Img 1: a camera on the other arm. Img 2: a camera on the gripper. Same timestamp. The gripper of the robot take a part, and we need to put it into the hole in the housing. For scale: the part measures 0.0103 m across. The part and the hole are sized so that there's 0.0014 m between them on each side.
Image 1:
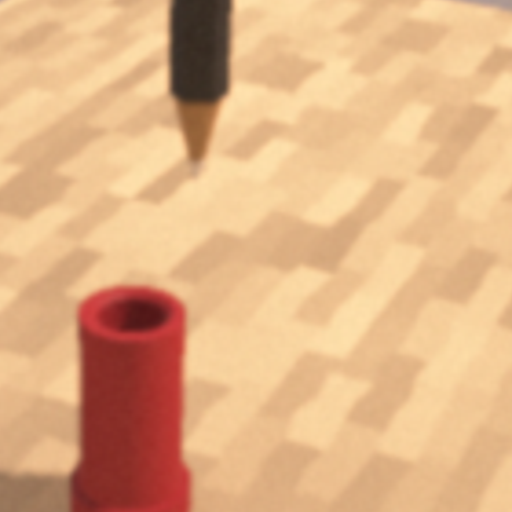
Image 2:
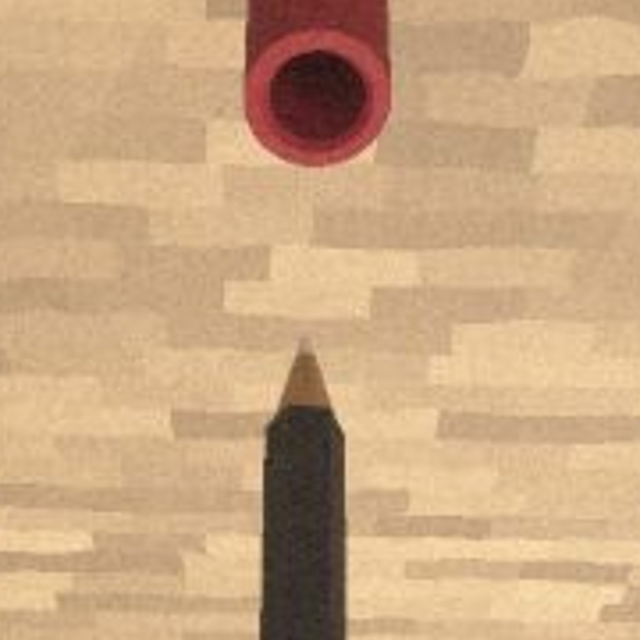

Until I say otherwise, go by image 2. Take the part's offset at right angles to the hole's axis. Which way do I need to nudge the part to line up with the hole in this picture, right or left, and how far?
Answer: Right, 1.5 mm

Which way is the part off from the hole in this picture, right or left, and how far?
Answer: Left, 1.5 mm

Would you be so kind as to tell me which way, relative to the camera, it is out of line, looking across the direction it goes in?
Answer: Away from the camera
